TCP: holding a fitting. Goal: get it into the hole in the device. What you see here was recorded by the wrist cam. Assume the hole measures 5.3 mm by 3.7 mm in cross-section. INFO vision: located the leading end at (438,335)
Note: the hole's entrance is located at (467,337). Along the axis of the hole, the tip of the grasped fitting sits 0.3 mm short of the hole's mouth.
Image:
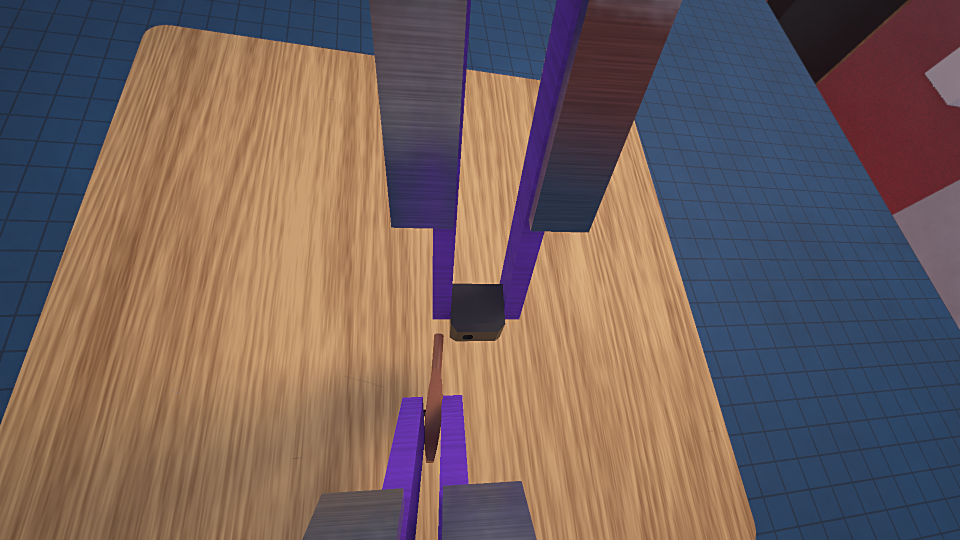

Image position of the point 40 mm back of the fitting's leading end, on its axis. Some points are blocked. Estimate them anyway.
(430,455)
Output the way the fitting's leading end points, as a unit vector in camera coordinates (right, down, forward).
[0.02, -0.87, 0.49]
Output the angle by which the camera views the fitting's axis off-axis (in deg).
68°
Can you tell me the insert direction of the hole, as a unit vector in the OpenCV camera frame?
[-0.04, -0.89, 0.45]
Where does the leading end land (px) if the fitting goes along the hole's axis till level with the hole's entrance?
(438,335)
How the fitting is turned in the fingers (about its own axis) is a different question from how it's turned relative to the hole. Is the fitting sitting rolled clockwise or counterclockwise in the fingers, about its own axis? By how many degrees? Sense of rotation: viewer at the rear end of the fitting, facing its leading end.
Hard to tell from this view: somewhere between 20° clockwise and 14° counterclockwise. I'd look again from closer, or from another side.
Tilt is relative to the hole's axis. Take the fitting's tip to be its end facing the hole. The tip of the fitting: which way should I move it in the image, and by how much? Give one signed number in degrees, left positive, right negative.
3°
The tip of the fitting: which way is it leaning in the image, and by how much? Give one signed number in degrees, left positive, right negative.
-3°
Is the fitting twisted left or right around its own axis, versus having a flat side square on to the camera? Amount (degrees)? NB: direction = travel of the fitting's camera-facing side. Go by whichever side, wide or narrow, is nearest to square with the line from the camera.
Can't tell exactly from this view: probably between 17° left and 17° right. A closer look or another angle would help.
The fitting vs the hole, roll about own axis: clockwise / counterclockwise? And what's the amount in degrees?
Unclear from this view: probably between 16° clockwise and 17° counterclockwise. A closer look or another angle would help.
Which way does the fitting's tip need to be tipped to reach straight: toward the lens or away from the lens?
Toward the lens, by 3°.
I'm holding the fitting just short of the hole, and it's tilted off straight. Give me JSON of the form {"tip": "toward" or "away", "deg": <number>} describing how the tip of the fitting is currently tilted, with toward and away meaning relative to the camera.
{"tip": "away", "deg": 3}
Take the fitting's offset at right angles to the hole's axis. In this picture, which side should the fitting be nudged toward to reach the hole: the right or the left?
It should be nudged toward the right.
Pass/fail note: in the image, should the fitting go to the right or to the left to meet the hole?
To the right
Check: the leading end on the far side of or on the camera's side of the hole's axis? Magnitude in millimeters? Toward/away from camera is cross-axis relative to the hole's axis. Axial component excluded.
Camera's side, 2.8 mm
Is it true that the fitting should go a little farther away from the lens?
Yes
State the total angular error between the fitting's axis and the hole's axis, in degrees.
4°
